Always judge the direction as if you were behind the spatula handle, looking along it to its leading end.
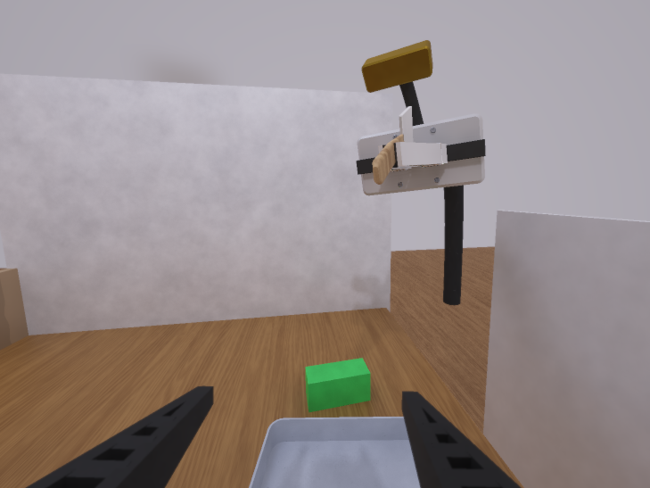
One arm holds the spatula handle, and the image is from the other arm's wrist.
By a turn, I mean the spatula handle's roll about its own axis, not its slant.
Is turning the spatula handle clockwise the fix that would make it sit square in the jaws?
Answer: Yes
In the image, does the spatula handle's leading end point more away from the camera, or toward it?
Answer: Toward
